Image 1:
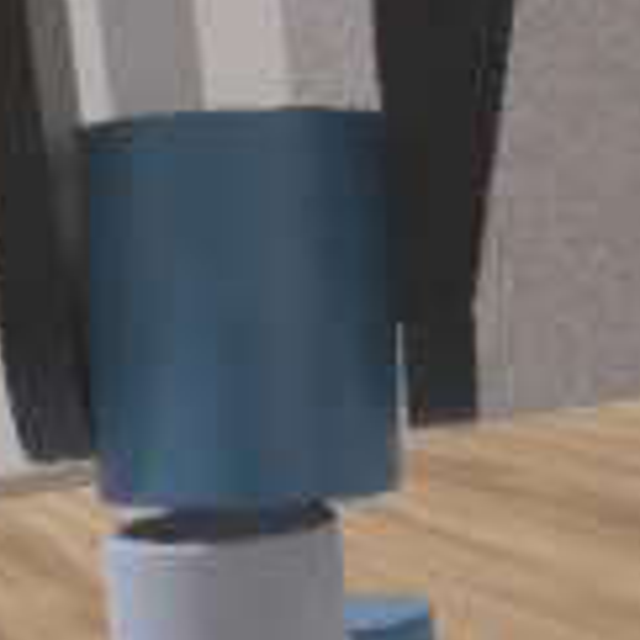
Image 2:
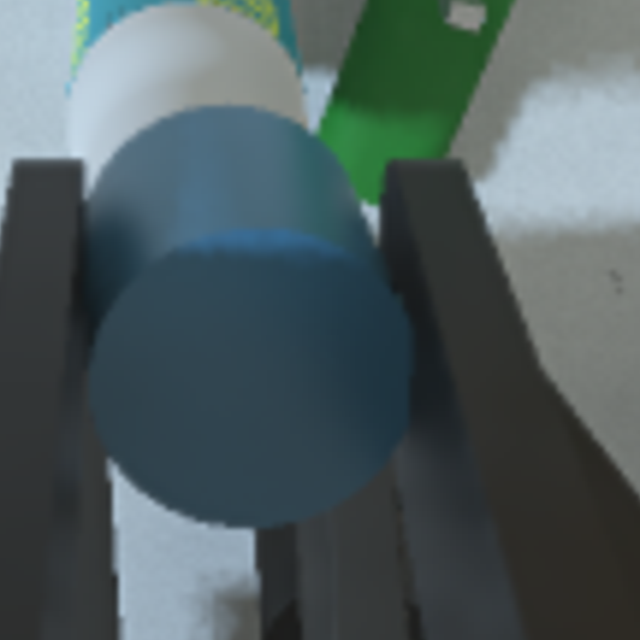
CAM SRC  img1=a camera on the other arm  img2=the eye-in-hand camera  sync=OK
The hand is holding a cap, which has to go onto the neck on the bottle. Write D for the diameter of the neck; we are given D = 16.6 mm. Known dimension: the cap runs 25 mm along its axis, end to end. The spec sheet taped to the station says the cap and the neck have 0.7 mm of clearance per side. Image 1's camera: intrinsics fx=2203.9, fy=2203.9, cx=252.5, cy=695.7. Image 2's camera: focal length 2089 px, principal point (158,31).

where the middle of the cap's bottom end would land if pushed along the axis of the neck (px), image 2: (220,226)
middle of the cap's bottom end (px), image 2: (221,235)

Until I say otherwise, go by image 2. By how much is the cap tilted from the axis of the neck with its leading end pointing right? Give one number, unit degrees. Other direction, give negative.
-3
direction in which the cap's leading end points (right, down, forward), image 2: [-0.05, -0.28, 0.96]
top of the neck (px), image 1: (218,522)
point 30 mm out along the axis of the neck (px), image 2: (197,456)

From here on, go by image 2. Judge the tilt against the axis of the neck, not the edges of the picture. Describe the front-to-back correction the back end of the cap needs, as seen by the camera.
Leaning away from the camera

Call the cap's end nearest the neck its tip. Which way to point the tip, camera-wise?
Toward the camera.
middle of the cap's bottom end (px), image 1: (249,495)
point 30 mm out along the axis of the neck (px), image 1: (168,73)
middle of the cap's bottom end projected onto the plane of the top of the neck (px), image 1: (252,517)
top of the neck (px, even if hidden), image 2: (190,236)

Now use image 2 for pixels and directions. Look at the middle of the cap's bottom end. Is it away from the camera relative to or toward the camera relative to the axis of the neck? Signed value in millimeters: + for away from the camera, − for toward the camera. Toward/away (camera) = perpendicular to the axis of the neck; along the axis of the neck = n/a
-0.7
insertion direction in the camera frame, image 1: [0.11, 0.96, 0.25]

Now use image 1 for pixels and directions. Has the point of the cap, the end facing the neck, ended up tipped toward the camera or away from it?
Toward the camera
